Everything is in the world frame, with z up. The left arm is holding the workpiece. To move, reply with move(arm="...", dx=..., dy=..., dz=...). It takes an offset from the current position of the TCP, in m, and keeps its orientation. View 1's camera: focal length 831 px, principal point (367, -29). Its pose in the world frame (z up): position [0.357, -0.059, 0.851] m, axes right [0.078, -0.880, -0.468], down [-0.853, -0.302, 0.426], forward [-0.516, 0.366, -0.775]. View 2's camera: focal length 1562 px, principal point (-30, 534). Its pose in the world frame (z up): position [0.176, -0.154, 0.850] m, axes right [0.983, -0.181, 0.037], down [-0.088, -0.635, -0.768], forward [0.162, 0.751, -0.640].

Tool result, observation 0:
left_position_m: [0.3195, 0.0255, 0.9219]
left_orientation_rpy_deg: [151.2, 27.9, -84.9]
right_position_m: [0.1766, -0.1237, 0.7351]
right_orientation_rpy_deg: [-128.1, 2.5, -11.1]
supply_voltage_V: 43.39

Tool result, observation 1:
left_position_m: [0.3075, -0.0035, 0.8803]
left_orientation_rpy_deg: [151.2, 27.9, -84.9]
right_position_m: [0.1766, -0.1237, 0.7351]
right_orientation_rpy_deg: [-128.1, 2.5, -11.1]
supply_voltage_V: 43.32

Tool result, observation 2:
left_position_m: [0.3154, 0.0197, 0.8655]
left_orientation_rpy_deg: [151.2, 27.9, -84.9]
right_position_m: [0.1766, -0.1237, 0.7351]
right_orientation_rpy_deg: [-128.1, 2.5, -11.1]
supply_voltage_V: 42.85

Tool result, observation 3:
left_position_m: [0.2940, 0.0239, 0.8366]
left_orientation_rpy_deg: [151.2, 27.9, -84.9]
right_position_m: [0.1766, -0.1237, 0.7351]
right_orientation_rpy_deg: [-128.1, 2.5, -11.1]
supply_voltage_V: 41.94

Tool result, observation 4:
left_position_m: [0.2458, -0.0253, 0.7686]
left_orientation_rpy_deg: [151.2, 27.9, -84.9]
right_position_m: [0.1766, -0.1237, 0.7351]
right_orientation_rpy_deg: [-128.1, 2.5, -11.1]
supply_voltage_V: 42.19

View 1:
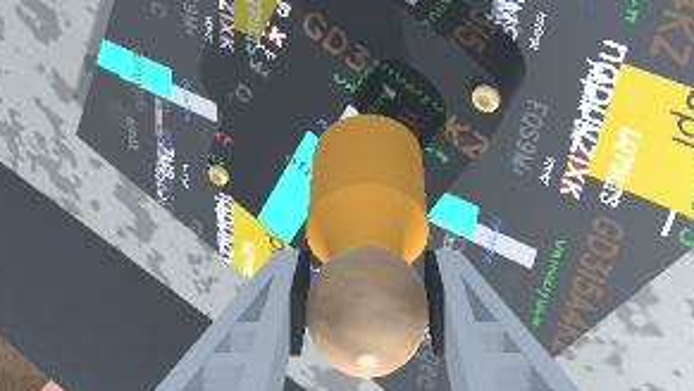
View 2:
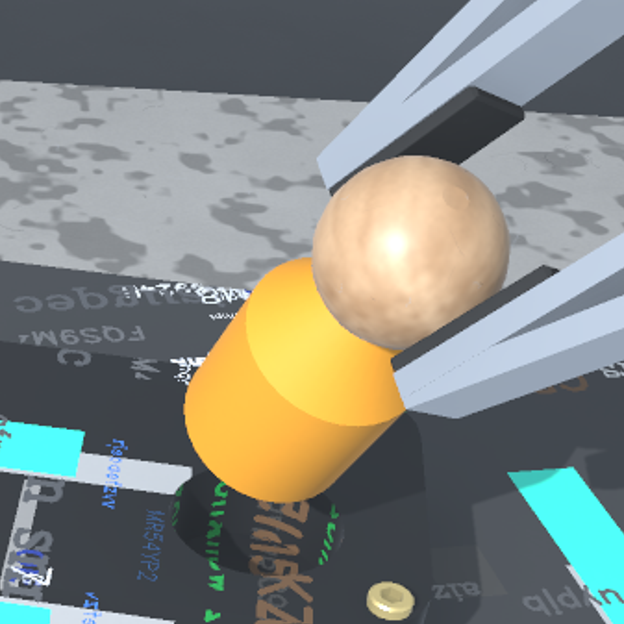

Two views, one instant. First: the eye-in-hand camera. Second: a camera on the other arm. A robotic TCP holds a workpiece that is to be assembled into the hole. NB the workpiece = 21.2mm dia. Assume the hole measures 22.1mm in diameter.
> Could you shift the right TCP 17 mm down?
move(arm="right", dx=0.0000, dy=0.0000, dz=-0.0170)
